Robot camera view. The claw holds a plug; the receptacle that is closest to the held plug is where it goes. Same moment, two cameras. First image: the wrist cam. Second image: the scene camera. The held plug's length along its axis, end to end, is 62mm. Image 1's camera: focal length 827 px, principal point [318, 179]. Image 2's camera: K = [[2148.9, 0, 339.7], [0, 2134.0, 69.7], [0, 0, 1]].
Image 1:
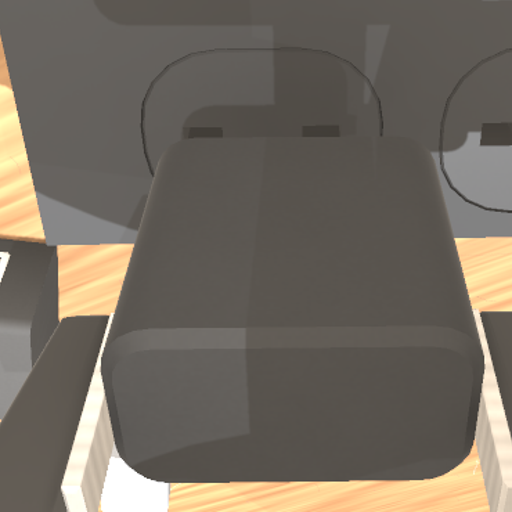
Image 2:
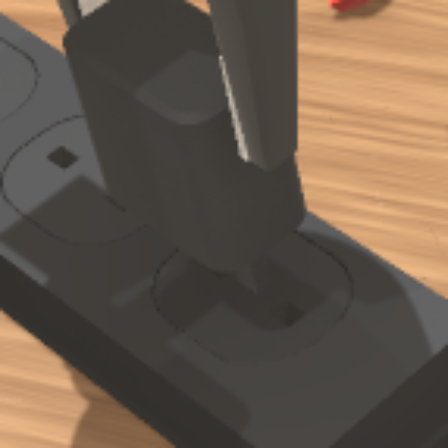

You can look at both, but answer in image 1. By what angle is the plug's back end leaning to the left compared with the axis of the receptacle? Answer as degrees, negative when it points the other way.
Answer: 0.8

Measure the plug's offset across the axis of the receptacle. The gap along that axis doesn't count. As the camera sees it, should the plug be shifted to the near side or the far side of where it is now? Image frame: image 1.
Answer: the far side

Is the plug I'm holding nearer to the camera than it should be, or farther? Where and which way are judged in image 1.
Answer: It's nearer than it should be.

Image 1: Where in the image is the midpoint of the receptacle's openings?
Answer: [262, 138]

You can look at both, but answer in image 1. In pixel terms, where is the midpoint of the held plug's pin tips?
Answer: [298, 146]

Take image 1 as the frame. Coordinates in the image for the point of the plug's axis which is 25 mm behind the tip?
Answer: [297, 228]

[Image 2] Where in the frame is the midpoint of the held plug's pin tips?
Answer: [220, 259]

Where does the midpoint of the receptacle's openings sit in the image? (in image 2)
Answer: [251, 288]

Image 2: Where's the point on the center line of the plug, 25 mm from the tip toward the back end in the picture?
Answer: [199, 178]

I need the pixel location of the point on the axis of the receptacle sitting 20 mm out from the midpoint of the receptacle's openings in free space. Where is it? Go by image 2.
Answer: [234, 224]

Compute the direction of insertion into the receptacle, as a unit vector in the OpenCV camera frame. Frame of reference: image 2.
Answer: [0.15, 0.74, 0.66]

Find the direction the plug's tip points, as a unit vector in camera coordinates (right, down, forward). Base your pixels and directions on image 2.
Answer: [0.14, 0.73, 0.67]

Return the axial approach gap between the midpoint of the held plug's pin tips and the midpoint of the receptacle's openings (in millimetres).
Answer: 6

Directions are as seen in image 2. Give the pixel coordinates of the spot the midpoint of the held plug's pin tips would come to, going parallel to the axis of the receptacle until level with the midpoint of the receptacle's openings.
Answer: [225, 278]

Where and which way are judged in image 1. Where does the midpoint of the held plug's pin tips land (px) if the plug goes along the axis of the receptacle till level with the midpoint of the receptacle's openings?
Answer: [298, 129]
